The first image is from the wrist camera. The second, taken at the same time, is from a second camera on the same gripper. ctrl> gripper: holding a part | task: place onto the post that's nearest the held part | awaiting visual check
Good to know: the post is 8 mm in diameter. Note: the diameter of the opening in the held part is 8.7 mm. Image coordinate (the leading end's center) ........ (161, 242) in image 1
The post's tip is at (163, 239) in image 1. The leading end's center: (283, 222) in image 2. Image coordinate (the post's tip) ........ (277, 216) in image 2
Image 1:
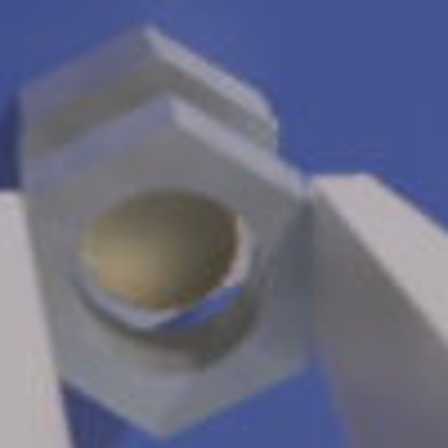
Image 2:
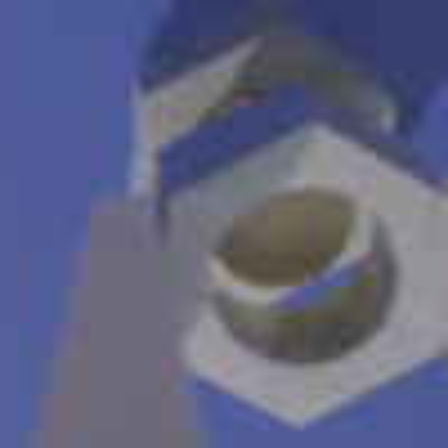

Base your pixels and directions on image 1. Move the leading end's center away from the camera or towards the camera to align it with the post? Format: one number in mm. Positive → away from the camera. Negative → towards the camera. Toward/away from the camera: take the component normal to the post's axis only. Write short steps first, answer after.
Image 1: leading end at (161, 242), post at (163, 239)
Image 2: leading end at (283, 222), post at (277, 216)
Let g be the gap along the axis, d the offset away from image 1's camera, and s the offset to the right in image 1
s ≈ -0.2 mm
In image 1 it looks 0.1 mm out along the axis: 0.33 g + 0.94 d = 0.1
In image 2 it looks 0.3 mm out along the axis: 0.33 g - 0.94 d + 0.02 s = 0.3
Solving: g = 0.6 mm, d = -0.1 mm
Answer: 0.1
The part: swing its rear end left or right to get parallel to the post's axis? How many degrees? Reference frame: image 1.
2 degrees right
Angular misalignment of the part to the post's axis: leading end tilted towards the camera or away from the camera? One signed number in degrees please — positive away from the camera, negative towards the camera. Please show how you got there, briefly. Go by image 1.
If it were straight, the part would be seen about 19° from end-on
It's seen about 16° from end-on
Its rear end leans 19 - 16 = 3° towards the camera, so its leading end points away from the camera
Answer: 3
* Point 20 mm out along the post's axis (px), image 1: (215, 398)
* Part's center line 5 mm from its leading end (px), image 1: (166, 271)
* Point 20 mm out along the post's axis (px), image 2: (326, 375)
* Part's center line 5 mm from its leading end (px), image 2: (299, 262)
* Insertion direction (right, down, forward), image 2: [-0.02, -0.23, 0.97]
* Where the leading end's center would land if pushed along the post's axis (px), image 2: (281, 217)
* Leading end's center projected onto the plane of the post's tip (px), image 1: (159, 237)
